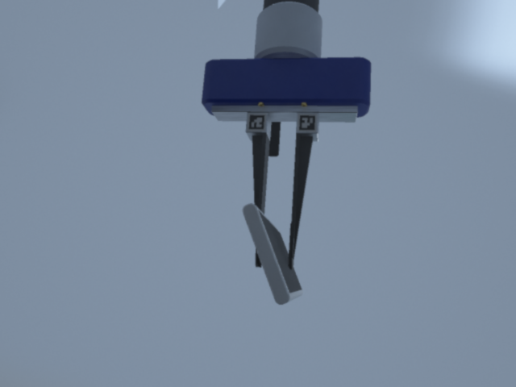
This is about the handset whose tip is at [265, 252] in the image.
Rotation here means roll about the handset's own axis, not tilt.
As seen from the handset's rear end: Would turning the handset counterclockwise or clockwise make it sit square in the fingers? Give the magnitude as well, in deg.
Counterclockwise, 24°
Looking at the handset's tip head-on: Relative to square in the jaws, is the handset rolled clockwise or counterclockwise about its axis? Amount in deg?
Counterclockwise, 24°
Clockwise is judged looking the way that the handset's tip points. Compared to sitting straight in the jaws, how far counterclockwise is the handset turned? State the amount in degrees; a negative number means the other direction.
-24
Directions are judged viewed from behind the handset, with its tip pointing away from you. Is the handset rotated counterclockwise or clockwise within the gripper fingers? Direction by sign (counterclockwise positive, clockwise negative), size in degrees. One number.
-24
